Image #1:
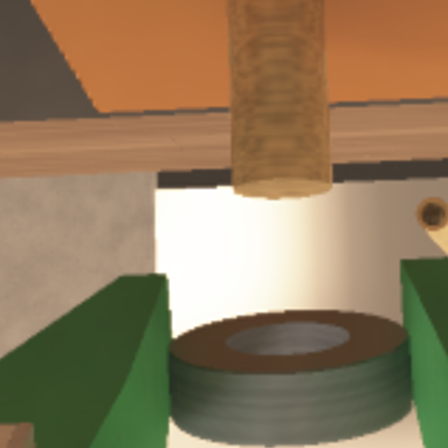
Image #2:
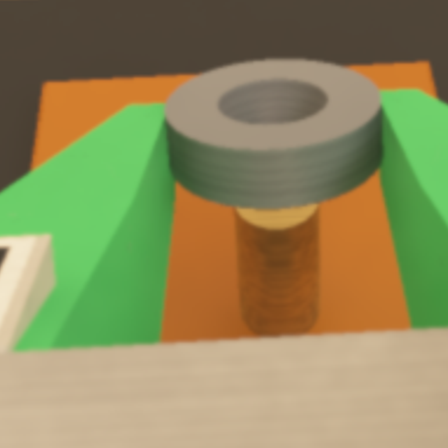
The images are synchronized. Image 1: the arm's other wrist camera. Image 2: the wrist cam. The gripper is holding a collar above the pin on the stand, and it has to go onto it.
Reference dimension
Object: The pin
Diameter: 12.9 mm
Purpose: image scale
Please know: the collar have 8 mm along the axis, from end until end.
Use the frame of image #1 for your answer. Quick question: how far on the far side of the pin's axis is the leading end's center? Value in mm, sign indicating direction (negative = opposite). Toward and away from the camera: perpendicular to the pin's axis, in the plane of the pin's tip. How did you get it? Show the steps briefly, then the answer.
Image #1: leading end at [287, 338], pin at [282, 189]
Image #2: leading end at [276, 157], pin at [276, 194]
Let g be the gap along the axis, d the offset away from image #1's camera, and s the offset to the right in image #1
s ≈ 0.0 mm
In image #1 it looks 17.2 mm out along the axis: 0.98 g + 0.2 d = 17.2
In image #2 it looks 4.8 mm out along the axis: 0.67 g + 0.74 d - 0.01 s = 4.8
Solving: g = 19.9 mm, d = -11.5 mm
Answer: -11.5
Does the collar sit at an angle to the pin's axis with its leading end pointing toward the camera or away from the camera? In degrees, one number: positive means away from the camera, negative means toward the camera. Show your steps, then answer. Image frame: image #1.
If it were straight, the collar would be seen about 84° from end-on
It's seen about 104° from end-on
Its rear end leans 104 - 84 = 20° away from the camera, so its leading end points toward the camera
Answer: -20
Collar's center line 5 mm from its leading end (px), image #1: [290, 380]
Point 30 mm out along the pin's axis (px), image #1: [292, 431]
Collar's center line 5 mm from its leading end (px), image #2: [273, 122]
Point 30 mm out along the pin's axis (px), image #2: [270, 42]
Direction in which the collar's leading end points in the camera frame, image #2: [0.06, 0.97, 0.25]
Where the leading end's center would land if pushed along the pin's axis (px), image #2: [279, 257]
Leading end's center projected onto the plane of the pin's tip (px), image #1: [281, 170]
